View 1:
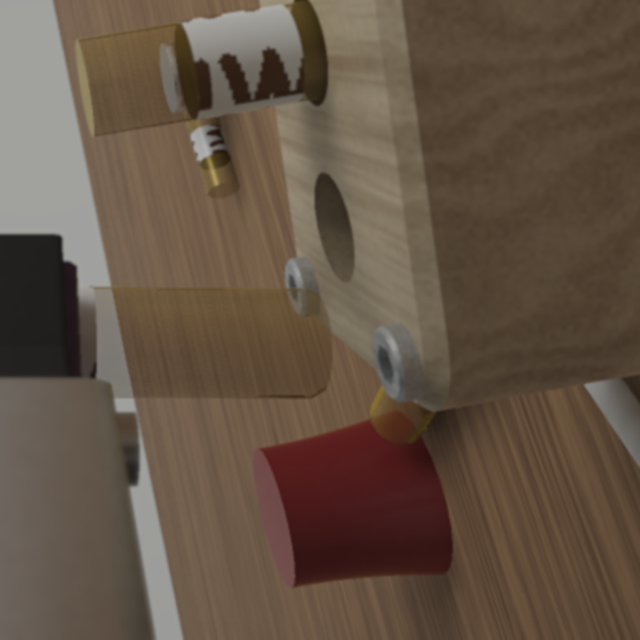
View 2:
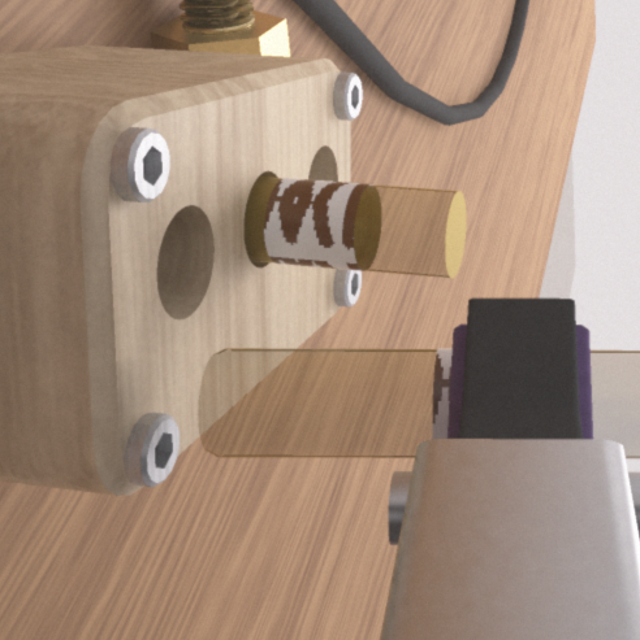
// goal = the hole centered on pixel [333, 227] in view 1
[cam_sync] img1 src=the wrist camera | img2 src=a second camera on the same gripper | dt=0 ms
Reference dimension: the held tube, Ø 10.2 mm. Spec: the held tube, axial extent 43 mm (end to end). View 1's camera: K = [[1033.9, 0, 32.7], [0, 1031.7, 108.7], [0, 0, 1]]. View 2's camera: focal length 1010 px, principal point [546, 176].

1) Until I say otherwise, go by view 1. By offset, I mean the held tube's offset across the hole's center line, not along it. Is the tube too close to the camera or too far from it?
Too close

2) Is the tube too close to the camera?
Yes.

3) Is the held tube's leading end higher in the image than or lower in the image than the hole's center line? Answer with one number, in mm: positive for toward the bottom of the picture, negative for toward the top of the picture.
10.8

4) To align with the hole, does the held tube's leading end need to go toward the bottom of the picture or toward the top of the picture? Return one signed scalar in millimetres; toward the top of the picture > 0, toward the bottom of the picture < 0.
10.8

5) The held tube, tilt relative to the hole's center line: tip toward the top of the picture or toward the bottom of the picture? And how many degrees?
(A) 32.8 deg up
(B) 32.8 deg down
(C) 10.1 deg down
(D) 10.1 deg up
C

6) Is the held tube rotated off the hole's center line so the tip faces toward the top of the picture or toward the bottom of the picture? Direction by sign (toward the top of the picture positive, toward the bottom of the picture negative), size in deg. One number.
-10.1
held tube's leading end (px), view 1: [317, 342]
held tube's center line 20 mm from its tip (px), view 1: [106, 341]
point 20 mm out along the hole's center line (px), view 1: [146, 259]
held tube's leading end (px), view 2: [213, 402]
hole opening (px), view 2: [187, 262]
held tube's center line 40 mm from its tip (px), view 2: [630, 403]
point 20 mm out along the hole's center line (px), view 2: [375, 278]
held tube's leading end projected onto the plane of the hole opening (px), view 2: [149, 395]
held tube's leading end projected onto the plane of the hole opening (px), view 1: [384, 330]

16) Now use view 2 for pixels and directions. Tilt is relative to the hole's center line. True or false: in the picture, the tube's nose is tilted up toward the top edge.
False

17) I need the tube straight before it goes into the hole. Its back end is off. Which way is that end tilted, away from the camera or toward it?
Away from the camera.

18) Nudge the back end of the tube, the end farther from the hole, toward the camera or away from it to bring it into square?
Toward the camera
